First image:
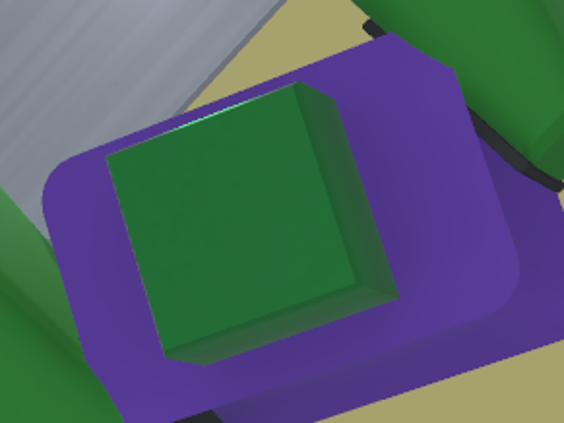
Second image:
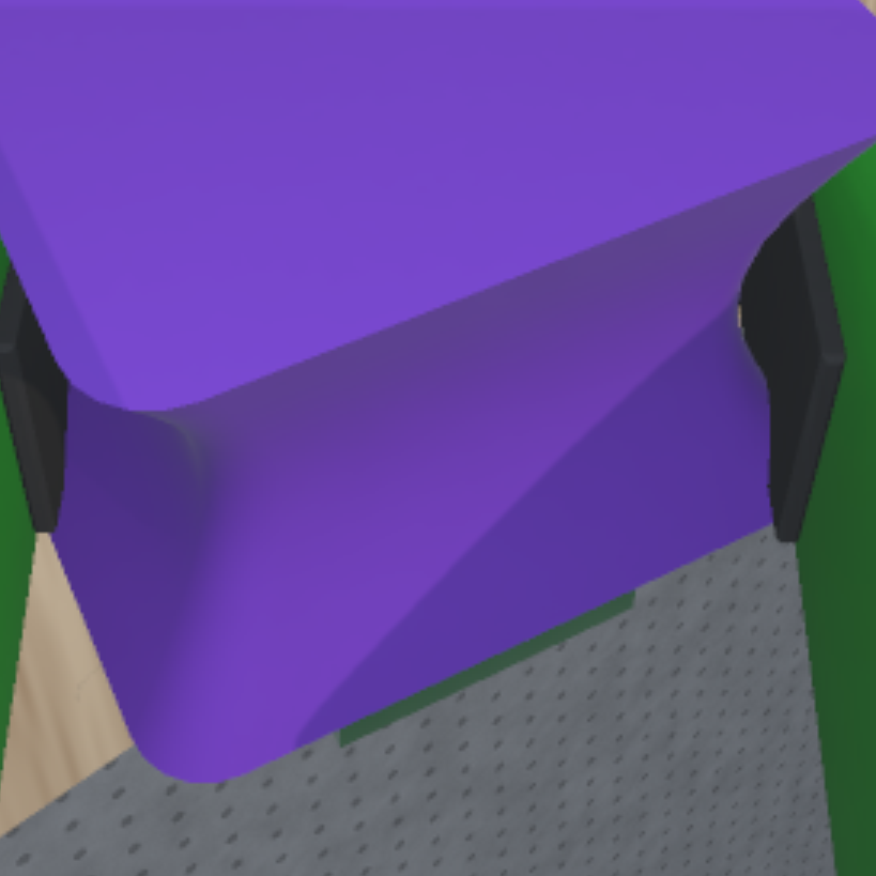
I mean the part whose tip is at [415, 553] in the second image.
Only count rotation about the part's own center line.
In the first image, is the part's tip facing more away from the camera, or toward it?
toward

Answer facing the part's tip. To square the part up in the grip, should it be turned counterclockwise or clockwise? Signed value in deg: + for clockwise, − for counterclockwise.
-27

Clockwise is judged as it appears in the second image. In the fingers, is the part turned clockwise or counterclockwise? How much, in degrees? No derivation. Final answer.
counterclockwise, 27 deg

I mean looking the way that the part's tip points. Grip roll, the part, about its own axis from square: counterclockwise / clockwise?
counterclockwise
